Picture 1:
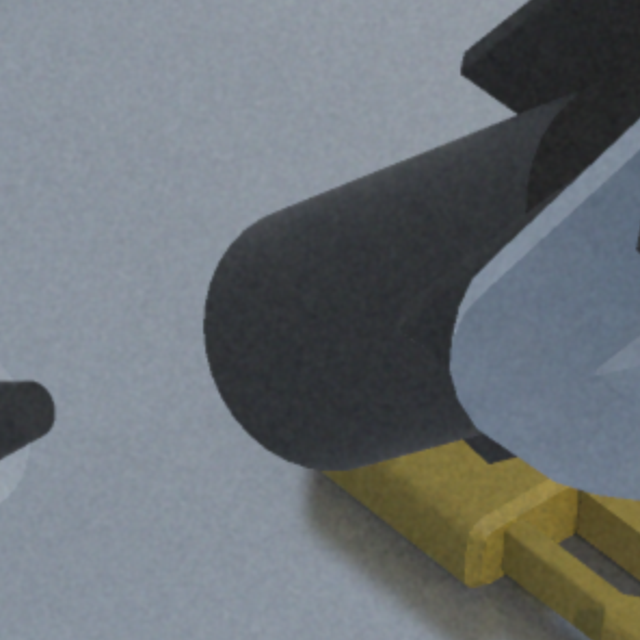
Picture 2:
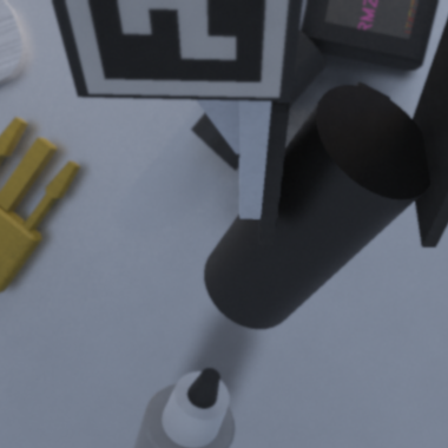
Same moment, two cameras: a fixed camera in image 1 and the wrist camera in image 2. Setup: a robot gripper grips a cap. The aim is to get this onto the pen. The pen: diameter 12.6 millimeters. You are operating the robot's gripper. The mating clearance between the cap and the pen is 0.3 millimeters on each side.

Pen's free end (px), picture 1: [32, 409]
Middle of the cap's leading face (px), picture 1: [321, 338]
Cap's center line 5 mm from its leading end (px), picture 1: [363, 324]
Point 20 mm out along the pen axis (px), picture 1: [236, 356]
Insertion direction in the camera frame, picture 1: [-0.54, 0.17, 0.82]
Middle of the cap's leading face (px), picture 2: [249, 284]
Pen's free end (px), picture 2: [210, 375]
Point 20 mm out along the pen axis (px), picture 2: [238, 313]
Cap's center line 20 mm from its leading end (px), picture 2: [310, 216]
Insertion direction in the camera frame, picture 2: [-0.28, 0.57, 0.77]
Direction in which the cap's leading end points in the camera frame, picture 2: [-0.41, 0.39, 0.82]
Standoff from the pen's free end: 27.3 mm
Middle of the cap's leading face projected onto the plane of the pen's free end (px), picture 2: [210, 374]
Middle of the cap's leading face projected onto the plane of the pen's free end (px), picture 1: [35, 411]
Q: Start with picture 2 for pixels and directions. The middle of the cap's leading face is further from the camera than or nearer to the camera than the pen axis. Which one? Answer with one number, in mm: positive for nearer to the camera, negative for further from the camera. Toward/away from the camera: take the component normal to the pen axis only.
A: -0.3
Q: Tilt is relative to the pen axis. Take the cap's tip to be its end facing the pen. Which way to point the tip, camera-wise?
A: Toward the camera.
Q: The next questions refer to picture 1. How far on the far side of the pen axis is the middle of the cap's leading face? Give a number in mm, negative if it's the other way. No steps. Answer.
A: +0.2
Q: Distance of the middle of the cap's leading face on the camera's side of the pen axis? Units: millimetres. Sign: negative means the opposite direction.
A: -0.2
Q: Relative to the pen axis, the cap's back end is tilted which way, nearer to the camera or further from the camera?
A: Nearer
